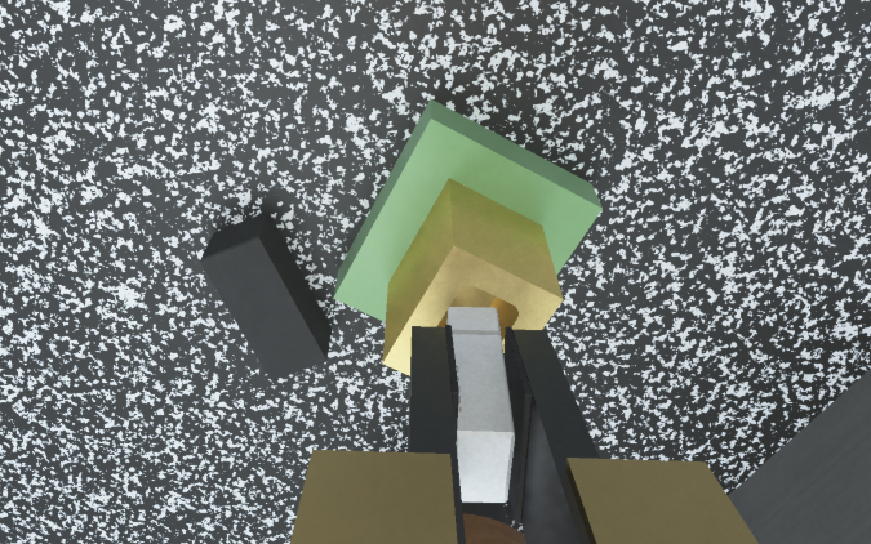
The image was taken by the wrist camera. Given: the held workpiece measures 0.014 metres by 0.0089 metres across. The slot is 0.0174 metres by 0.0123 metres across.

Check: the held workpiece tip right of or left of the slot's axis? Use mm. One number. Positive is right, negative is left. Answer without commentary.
0
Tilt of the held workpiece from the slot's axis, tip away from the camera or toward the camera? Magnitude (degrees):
toward, 2 degrees
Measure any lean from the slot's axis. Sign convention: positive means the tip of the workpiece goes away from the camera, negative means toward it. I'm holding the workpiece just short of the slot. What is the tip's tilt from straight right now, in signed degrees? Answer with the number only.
-2
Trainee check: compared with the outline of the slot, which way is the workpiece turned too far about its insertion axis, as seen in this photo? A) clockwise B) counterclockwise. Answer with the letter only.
B
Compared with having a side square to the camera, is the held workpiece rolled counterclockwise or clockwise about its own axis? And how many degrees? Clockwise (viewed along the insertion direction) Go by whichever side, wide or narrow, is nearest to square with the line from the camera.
clockwise, 8 degrees
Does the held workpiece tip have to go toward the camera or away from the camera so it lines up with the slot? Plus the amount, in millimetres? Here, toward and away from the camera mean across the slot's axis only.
0 mm
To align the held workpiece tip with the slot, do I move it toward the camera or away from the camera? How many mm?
0 mm
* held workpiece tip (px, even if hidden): (470, 338)
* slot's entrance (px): (470, 332)
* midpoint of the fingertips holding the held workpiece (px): (474, 381)
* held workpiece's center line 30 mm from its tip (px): (479, 440)
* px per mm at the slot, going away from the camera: 4.6
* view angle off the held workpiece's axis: 33 degrees
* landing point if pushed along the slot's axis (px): (469, 333)
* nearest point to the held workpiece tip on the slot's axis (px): (471, 336)
